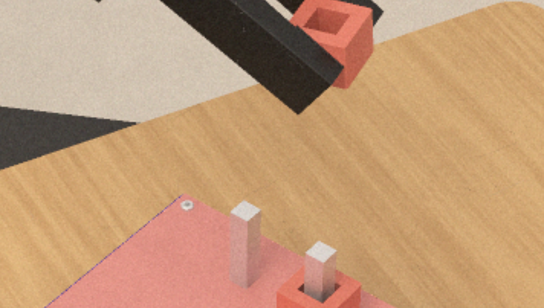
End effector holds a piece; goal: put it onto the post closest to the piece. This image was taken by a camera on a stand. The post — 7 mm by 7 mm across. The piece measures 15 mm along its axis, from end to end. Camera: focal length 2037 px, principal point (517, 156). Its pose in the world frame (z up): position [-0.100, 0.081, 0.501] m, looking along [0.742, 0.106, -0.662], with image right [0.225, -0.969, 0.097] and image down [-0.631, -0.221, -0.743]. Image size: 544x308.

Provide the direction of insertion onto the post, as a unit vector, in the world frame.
[0.00, 0.00, -1.00]

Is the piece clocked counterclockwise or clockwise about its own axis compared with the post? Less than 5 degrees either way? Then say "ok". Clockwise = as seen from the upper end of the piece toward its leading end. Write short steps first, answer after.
Across its leading end, its midline runs from (297, 55) to (361, 70)
Matched to the post, that would run from (301, 50) to (357, 74)
So it's rolled about 13° counterclockwise
=> counterclockwise

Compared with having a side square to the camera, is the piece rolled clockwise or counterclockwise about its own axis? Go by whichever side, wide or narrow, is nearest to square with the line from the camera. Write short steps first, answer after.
Across its leading end, its midline runs from (297, 55) to (361, 70)
Square to the camera, that would run from (294, 64) to (363, 60)
So it's rolled about 26° clockwise
=> clockwise

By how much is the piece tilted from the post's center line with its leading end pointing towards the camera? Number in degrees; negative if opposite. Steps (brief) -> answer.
Leading end at (329, 62)
10 mm back along its center line: (327, 34)
If it were straight, that would be at (330, 35)
The difference has a component of 0.5 px away from the camera
At about 2.21 px/mm, that's 0.5 / 2.21 = 0.2 mm
Its upper end leans asin(0.2 / 10) = 1° that way, so its leading end points towards the camera
=> +1

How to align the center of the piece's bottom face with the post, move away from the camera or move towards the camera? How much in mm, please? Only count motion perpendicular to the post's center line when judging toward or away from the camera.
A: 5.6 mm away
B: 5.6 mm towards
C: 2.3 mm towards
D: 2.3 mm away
A

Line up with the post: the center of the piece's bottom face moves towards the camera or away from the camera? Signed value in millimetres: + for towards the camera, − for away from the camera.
-5.6

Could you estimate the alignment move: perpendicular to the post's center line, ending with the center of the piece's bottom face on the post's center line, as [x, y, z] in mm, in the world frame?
[5.5, 1.3, 0.0]

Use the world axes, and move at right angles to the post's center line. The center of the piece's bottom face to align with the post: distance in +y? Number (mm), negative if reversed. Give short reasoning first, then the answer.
Move right ≈ 0.2 mm, along [0.26, -0.96, 0.00]
Move away from the camera ≈ 5.6 mm, along [0.96, 0.26, 0.00]
y: 0.2 × -0.96 + 5.6 × 0.26 = 1.3 mm
=> +1.3

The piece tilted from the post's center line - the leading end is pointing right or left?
right

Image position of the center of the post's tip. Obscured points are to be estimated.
(321, 251)

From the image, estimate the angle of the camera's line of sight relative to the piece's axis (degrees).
52 degrees

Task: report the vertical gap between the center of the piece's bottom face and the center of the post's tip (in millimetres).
81.3 mm

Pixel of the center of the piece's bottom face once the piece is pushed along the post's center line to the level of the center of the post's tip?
(319, 264)
